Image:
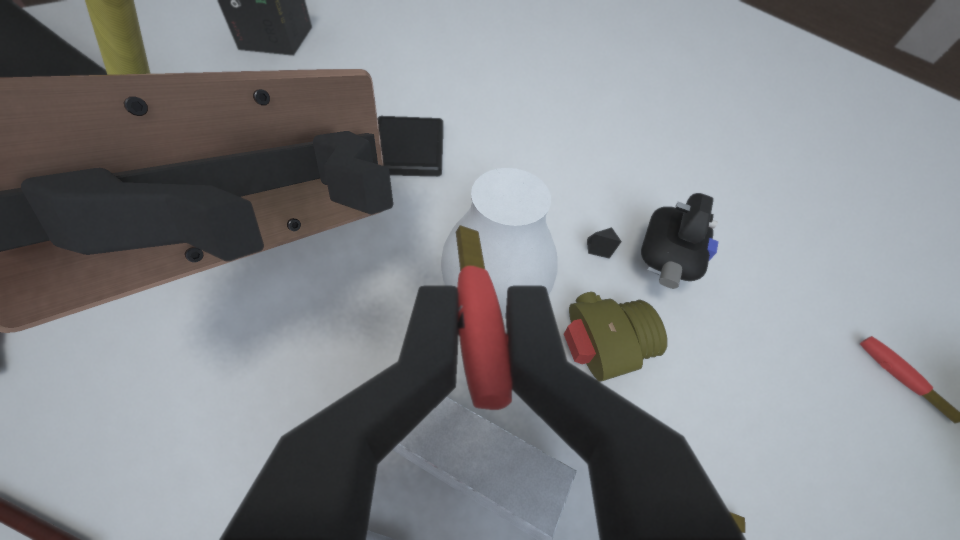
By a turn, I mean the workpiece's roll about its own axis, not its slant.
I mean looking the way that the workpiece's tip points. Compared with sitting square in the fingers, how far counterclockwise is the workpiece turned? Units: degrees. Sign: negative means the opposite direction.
-29

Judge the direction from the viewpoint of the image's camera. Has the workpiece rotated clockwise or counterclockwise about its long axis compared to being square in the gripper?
Clockwise

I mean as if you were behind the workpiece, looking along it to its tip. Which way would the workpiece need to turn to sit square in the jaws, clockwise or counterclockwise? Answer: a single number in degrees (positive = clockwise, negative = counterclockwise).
-29

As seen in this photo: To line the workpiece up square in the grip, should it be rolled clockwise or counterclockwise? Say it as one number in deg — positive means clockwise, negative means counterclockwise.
-29
